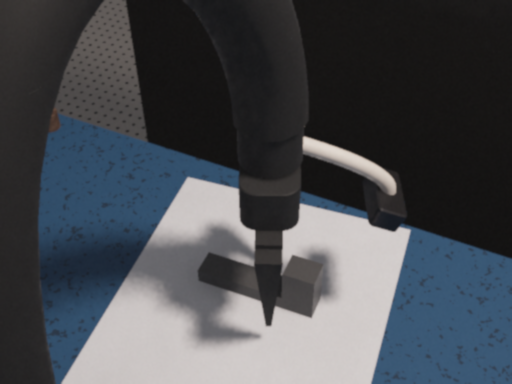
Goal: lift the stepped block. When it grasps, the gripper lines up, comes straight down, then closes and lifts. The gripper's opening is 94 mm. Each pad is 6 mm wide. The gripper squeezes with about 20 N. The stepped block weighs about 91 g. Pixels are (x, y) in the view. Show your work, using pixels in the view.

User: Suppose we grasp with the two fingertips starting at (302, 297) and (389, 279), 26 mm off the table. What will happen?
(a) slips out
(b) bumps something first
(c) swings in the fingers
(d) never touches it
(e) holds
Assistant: Way in: a finger hits the stepped block at (303, 281).
Answer: b
